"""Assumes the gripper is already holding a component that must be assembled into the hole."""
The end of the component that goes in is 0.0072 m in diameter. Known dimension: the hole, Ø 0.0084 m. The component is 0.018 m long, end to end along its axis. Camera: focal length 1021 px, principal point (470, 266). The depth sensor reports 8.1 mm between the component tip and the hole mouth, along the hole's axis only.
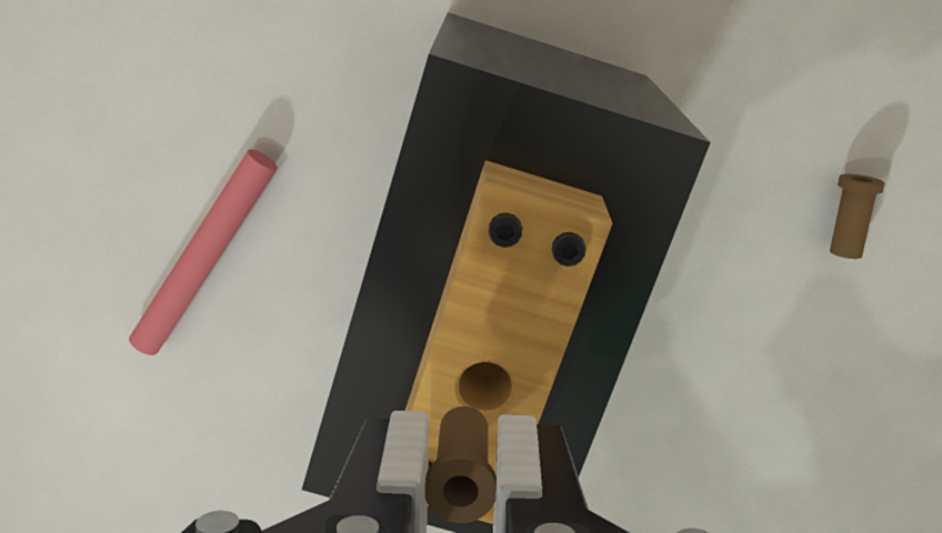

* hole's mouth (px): (485, 388)
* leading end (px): (464, 428)
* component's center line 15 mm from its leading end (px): (461, 481)
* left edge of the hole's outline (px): (458, 387)
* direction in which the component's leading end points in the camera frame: [0.02, -0.33, 0.94]
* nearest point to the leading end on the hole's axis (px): (484, 411)
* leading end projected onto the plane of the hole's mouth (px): (465, 403)

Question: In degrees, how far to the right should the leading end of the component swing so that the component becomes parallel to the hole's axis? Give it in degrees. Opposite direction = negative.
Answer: 0

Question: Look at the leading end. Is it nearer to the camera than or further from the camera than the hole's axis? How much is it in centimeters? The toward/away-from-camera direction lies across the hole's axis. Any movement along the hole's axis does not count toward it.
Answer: further, 0.28 cm
